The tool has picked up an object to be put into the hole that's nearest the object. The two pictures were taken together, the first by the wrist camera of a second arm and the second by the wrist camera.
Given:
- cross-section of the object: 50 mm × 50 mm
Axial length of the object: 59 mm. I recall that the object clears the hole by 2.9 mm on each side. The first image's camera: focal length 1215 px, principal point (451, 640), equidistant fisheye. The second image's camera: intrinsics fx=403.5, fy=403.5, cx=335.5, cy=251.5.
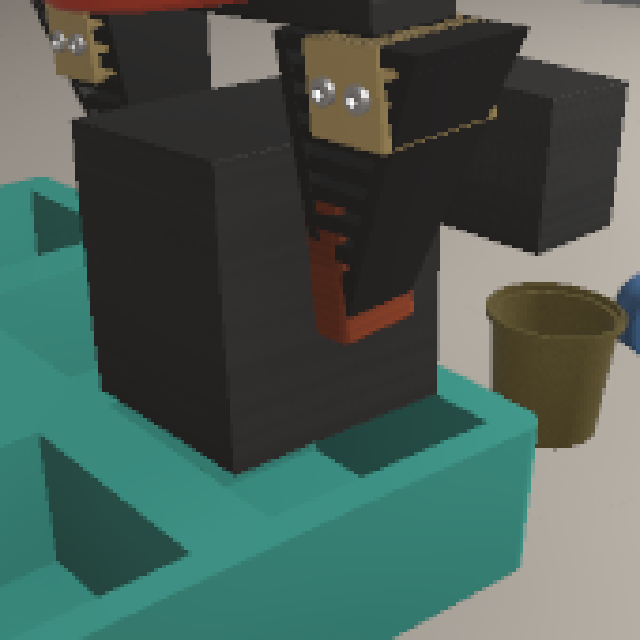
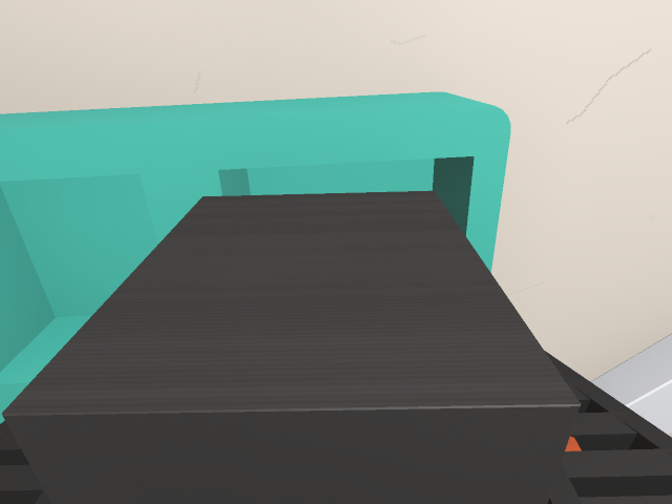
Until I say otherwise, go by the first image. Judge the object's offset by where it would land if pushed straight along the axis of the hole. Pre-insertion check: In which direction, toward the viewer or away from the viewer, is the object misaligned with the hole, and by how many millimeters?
Away from the viewer, 4.1 mm
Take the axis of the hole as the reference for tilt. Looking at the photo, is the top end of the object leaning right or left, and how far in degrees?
Left, 2°
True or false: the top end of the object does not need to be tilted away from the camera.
True
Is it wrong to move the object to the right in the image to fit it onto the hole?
No
